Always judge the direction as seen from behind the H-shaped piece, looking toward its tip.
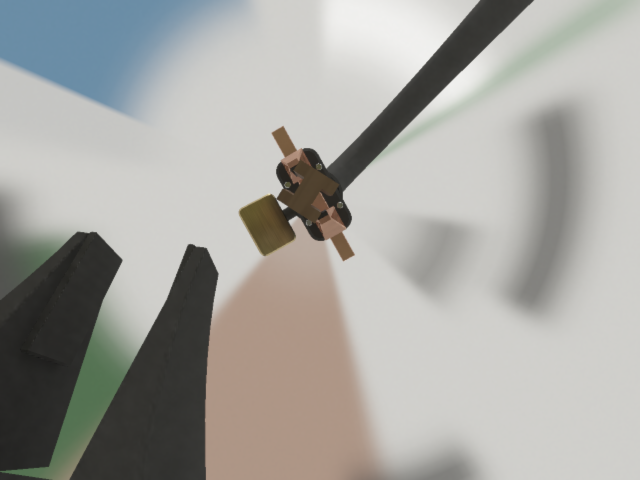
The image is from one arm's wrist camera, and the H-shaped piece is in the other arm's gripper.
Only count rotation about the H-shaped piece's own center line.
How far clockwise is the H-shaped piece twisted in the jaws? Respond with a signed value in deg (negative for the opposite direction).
28
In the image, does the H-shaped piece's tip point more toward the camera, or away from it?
toward
